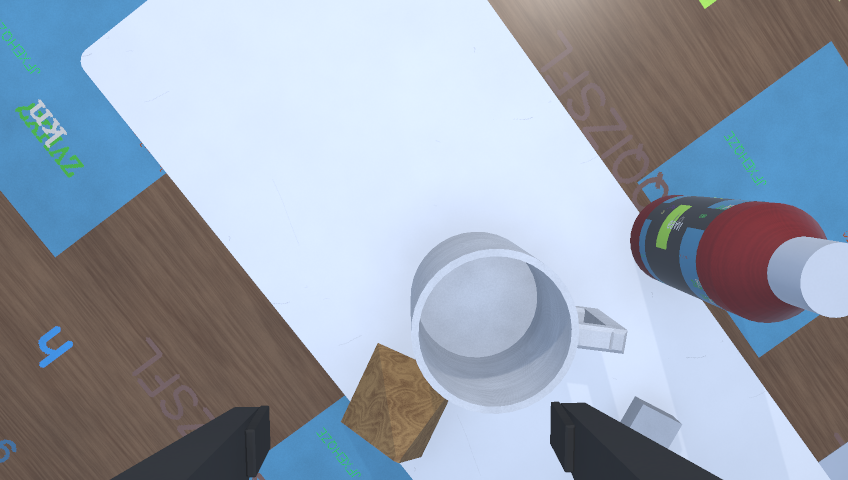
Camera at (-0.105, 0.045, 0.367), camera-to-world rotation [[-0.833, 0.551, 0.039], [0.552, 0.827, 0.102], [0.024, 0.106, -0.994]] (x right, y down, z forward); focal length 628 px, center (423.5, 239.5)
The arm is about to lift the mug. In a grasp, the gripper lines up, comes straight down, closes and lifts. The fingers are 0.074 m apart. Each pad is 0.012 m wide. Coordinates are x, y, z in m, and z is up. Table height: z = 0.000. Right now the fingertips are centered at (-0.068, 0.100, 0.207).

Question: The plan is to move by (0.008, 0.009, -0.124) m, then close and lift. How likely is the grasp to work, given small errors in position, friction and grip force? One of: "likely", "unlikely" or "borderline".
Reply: borderline

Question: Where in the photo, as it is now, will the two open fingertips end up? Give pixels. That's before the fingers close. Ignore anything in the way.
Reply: (327, 343) and (487, 341)

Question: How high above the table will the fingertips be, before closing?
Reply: 0.083 m

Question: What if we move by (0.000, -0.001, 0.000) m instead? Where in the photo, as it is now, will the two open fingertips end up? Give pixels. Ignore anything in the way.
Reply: (268, 423) and (548, 419)

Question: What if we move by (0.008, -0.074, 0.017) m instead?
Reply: (33, 212) and (362, 210)

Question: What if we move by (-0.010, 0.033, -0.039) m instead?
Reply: (379, 443) and (601, 439)

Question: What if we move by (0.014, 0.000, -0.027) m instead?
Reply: (251, 416) and (491, 412)

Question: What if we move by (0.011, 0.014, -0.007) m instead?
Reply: (272, 477) and (537, 473)

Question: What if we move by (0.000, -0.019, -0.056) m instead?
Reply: (274, 318) and (485, 316)
